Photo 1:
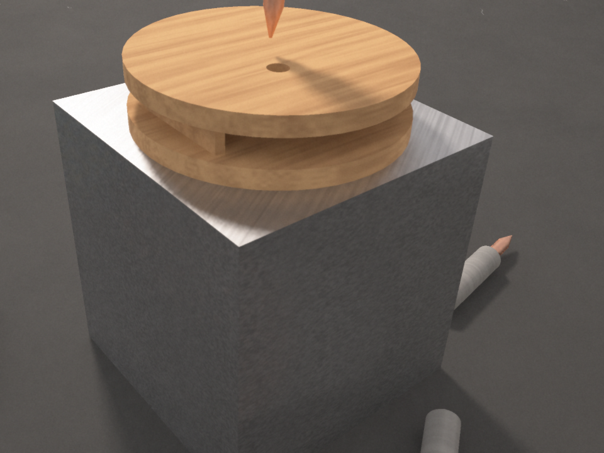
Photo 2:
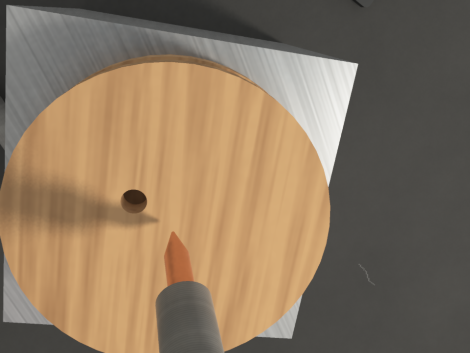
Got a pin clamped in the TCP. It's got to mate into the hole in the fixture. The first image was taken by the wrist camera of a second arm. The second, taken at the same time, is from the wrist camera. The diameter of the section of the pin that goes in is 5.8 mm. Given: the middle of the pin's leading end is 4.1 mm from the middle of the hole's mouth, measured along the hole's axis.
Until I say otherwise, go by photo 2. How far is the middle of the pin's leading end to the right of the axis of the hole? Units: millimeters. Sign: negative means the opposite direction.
10.2

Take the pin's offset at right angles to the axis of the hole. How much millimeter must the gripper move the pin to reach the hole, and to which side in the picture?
10.2 mm to the left

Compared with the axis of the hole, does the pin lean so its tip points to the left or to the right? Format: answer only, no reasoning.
left

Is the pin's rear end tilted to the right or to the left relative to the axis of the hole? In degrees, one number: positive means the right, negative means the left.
7

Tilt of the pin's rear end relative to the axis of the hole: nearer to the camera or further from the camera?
further

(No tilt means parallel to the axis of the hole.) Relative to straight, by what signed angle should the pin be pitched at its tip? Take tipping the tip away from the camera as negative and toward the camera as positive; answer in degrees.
-11°

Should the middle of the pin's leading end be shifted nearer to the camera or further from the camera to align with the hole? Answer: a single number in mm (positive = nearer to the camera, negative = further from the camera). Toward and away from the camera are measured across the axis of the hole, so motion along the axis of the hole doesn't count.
5.6

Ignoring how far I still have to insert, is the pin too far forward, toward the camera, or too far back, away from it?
It's too far back.
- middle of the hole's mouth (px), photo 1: (278, 67)
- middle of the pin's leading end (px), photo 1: (270, 37)
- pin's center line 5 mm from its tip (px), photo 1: (272, 19)
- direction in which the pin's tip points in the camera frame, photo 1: [-0.12, 0.92, 0.37]
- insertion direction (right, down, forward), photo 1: [-0.05, 0.83, 0.56]
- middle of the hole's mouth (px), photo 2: (133, 201)
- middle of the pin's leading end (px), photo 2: (173, 232)
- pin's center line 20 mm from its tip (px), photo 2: (182, 291)
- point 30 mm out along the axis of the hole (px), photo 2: (120, 263)
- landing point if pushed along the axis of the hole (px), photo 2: (173, 225)
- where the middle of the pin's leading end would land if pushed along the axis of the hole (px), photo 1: (270, 52)
